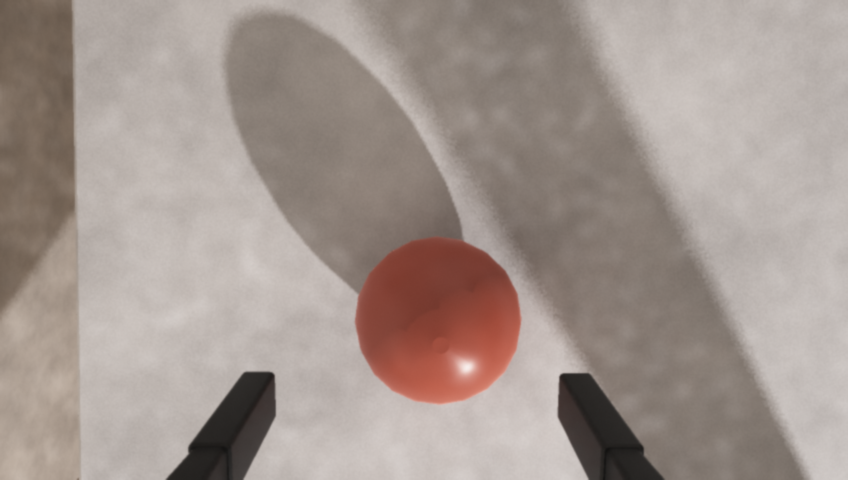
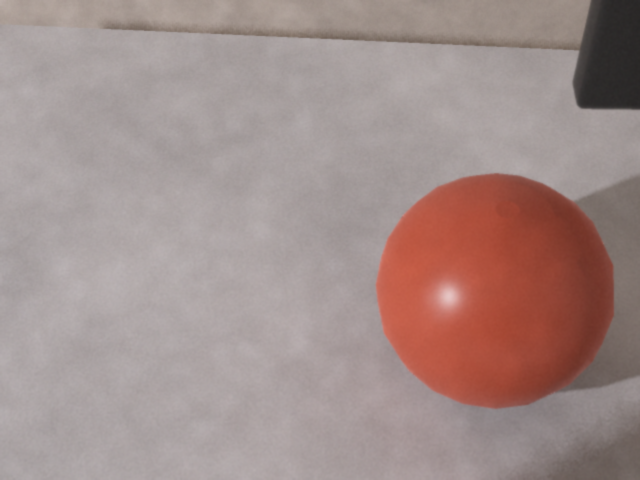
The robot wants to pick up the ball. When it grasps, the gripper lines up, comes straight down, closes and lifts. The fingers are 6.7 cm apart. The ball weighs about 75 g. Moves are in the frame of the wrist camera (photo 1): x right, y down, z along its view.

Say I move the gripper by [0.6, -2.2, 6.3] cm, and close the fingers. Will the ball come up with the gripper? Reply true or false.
false

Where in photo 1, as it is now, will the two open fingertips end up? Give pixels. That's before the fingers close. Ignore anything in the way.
[336, 284] and [536, 285]

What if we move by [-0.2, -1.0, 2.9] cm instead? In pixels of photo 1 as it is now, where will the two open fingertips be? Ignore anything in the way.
[293, 333] and [529, 334]

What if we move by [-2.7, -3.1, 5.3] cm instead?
[230, 259] and [440, 260]

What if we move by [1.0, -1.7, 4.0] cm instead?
[340, 307] and [563, 308]
